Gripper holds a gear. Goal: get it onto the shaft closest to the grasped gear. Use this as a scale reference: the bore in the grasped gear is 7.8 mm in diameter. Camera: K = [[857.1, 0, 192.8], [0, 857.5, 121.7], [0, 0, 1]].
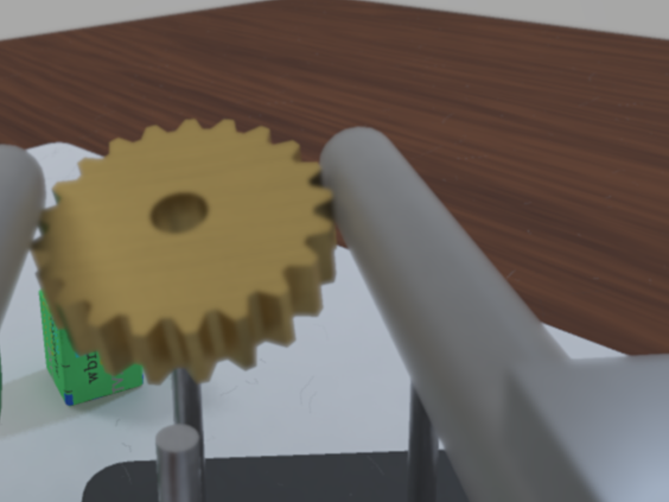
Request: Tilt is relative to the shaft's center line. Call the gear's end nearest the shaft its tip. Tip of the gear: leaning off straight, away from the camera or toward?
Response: Away
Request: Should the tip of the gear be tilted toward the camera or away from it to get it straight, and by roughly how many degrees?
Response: Toward the camera, 20°
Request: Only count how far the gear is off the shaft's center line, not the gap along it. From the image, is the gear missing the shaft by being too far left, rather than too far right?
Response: No
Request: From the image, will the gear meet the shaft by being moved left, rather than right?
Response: Yes
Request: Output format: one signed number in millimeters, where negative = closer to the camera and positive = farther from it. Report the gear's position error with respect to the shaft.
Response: 1.5
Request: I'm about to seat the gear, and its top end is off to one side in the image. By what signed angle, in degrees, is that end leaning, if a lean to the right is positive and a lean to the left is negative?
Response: -8°
